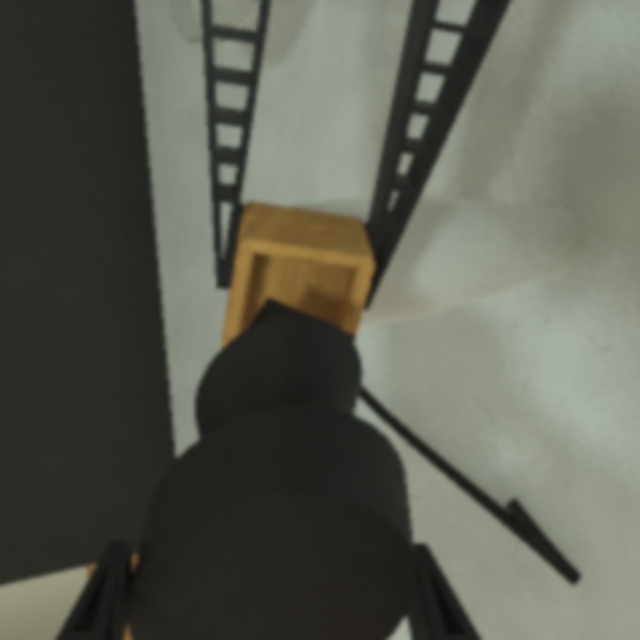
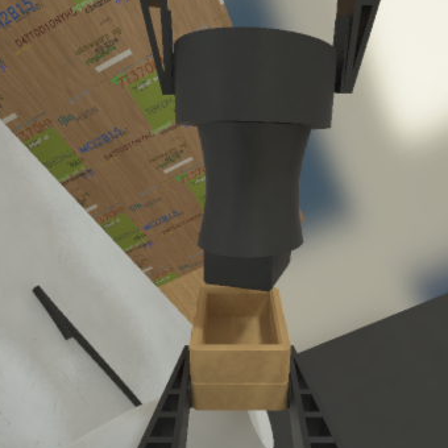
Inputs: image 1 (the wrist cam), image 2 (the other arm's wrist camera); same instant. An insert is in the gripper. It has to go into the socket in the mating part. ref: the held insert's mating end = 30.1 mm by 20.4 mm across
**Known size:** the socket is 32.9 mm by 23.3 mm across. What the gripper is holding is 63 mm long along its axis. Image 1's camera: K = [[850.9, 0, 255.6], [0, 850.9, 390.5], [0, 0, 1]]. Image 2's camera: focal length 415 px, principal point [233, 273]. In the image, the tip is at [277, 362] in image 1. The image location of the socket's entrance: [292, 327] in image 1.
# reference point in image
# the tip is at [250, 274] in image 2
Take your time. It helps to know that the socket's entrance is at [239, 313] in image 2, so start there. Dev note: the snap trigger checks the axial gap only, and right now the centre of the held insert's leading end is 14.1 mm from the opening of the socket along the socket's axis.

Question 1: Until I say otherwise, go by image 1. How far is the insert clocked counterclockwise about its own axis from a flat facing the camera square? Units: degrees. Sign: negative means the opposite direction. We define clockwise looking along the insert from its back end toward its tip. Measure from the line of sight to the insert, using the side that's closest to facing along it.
-26

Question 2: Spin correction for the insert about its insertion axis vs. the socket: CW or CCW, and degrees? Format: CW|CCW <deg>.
CCW 18

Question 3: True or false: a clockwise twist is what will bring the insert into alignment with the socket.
False

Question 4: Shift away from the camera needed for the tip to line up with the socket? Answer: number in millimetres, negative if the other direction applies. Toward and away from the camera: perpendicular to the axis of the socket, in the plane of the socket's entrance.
-0.4

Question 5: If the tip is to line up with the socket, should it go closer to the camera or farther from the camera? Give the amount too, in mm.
Closer, 0.4 mm

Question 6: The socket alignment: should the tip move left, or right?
Right

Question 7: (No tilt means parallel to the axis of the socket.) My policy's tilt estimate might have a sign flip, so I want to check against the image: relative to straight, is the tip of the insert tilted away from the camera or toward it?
The tip is tilted toward the camera.

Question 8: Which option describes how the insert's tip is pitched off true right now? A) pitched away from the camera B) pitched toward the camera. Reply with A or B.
B

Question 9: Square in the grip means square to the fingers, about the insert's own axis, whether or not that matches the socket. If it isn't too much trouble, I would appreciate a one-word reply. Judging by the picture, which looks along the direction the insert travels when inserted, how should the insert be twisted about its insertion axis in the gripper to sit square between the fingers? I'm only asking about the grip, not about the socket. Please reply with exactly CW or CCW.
CCW

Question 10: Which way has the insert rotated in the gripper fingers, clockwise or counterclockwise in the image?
Clockwise

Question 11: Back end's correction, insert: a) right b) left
a

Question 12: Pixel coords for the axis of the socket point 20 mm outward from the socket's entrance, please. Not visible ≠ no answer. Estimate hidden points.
[295, 374]

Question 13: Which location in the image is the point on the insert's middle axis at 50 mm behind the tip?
[269, 544]

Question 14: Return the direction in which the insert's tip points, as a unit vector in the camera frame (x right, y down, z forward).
[0.05, -0.65, 0.76]

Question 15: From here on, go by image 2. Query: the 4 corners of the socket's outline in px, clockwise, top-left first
[207, 290], [270, 290], [279, 342], [200, 342]

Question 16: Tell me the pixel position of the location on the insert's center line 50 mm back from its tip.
[256, 106]

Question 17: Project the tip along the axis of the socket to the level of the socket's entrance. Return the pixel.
[249, 312]

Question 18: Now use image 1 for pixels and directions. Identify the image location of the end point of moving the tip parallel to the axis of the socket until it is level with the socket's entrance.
[277, 330]
